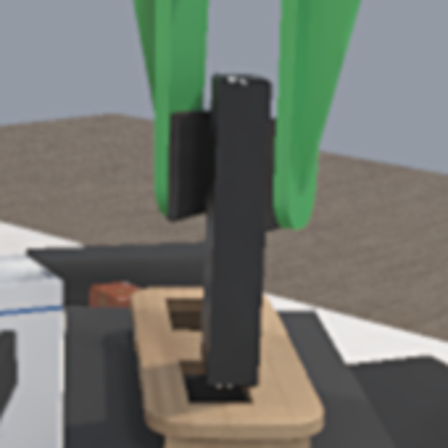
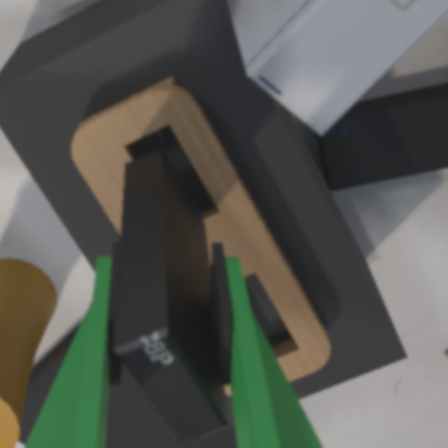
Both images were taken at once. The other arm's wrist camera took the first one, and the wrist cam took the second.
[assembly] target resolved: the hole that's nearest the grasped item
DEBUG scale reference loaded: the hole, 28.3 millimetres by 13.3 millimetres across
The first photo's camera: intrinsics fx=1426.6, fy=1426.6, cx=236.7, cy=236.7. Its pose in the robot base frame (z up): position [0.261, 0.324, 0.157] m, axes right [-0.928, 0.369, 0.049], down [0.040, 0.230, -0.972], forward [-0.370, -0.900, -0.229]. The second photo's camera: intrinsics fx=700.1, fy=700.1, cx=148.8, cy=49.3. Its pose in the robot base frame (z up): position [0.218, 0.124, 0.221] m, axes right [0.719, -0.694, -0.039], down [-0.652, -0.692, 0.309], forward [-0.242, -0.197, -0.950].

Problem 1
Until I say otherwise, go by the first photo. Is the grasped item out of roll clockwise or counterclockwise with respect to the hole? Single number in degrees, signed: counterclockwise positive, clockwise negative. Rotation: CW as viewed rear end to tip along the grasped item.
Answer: -2
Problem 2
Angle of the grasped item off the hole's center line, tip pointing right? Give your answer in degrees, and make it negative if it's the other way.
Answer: 0
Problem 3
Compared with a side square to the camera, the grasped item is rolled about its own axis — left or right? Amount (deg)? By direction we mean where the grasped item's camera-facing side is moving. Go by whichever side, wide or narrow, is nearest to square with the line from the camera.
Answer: Right, 5°
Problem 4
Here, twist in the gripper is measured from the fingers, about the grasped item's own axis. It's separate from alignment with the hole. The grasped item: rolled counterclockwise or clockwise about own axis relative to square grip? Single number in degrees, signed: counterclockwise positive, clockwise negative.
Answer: 27
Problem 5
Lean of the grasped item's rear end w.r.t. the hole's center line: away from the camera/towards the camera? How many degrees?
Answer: Away, 5°
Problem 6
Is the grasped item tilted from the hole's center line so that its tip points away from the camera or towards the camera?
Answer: Towards
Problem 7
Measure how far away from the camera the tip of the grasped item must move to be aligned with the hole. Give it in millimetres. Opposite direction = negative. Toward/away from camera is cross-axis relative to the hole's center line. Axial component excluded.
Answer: -2.2
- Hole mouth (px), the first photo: (214, 381)
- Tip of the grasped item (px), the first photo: (228, 373)
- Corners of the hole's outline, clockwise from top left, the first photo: (178, 359), (239, 360), (254, 405), (188, 404)
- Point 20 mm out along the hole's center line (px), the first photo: (219, 288)
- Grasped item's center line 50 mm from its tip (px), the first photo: (238, 135)
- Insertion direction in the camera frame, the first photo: [-0.05, 0.97, 0.23]
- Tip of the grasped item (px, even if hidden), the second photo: (165, 192)
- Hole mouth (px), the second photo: (172, 179)
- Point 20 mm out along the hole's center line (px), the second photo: (171, 221)
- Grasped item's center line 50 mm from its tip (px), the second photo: (171, 339)
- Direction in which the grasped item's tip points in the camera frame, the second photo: [0.00, -0.38, 0.93]
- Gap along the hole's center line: 1.1 mm
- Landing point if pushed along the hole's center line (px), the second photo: (165, 189)
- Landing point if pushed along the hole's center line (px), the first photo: (228, 378)
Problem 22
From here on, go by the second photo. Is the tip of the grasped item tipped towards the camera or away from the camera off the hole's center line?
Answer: Towards
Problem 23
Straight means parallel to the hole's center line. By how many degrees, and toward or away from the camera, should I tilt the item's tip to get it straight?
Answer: 4 degrees, away from the camera.
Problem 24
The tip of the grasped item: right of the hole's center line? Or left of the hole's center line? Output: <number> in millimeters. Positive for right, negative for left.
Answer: -1.7
